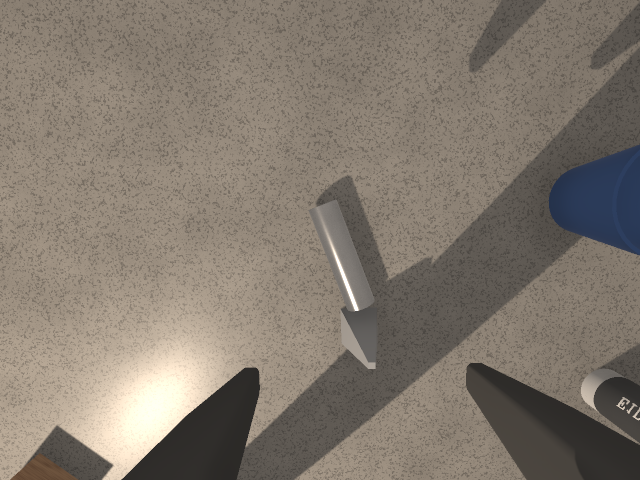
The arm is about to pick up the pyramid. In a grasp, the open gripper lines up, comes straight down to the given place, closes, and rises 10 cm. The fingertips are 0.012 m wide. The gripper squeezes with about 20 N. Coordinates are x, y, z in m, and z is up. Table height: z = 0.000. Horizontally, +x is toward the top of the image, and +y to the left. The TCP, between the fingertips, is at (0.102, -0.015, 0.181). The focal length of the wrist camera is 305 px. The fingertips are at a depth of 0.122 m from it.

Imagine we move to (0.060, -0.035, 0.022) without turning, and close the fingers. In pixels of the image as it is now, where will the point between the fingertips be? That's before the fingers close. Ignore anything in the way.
(359, 322)

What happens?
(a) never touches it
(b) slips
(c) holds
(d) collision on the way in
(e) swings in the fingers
c
